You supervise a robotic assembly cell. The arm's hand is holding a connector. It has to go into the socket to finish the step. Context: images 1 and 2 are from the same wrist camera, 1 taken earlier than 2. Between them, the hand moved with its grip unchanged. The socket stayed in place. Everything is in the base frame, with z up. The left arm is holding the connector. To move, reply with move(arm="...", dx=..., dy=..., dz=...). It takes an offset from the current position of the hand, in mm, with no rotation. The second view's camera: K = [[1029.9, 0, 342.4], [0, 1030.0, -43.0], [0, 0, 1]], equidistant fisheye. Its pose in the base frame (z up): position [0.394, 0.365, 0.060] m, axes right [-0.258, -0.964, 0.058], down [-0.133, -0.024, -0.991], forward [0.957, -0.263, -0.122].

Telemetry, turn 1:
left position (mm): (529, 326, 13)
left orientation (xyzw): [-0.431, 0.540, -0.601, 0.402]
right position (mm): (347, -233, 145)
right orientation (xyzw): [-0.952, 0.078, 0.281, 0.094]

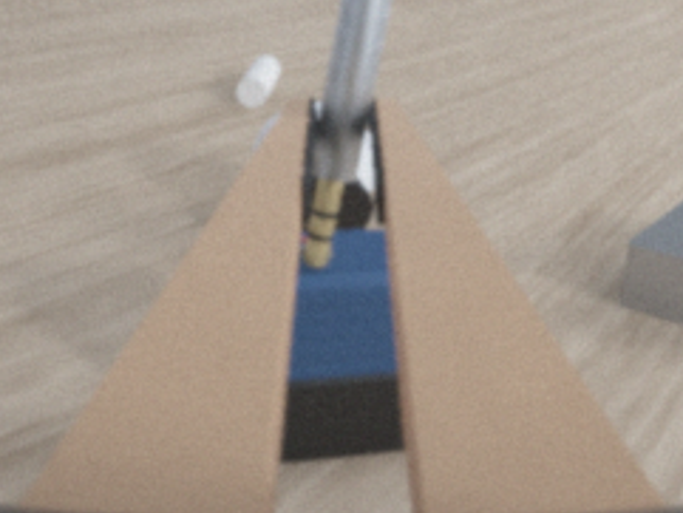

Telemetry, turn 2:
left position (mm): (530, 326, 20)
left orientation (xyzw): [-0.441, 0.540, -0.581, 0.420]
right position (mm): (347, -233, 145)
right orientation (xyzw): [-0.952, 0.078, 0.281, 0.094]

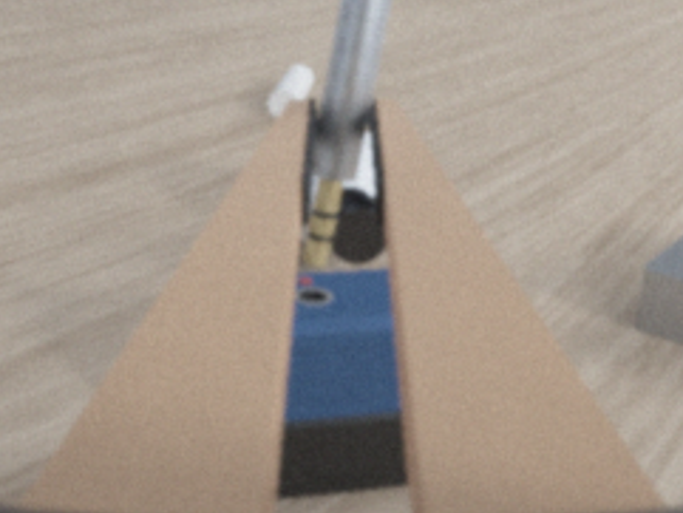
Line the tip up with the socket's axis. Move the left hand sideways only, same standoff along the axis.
move(arm="left", dx=5, dy=-1, dz=0)
